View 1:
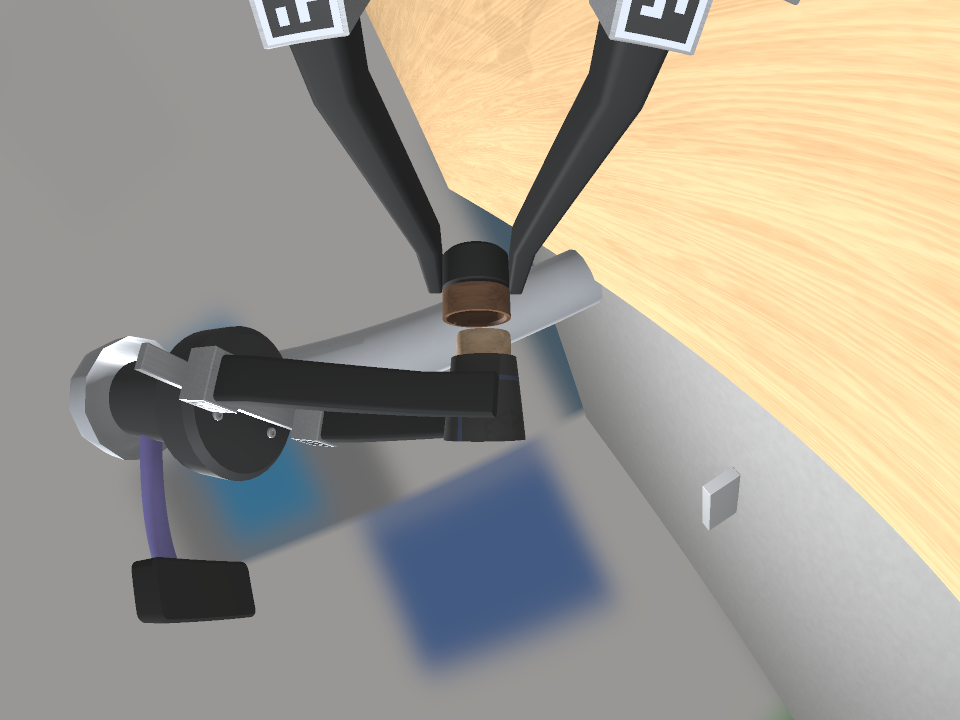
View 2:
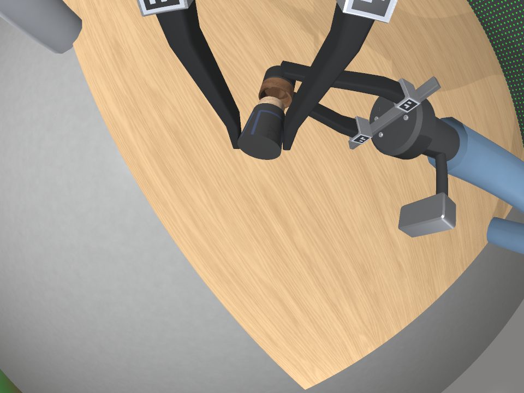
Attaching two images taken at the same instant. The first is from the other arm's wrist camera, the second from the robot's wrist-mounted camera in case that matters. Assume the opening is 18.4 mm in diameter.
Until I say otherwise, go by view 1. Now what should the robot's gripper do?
Tilt the held component's tail end 2° towards the camera, pivoting on its tip. Shift the held component 2 mm left and 1 mm towards the camera. Then guide it straight in.

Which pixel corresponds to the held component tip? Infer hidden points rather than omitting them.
x=483, y=333

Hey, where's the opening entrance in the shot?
x=476, y=318

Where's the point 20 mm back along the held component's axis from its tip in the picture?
x=484, y=393

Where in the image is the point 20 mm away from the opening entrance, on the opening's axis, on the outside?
x=478, y=378

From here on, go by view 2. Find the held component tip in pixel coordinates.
x=271, y=105

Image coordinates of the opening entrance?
x=275, y=98

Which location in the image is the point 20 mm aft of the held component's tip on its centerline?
x=264, y=128

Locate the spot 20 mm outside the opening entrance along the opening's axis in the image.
x=269, y=121

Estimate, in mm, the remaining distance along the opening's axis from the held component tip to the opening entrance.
5 mm

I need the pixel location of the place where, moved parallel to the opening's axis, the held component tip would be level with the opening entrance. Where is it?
x=273, y=100

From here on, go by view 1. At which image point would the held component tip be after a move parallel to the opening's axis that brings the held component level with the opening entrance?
x=483, y=319
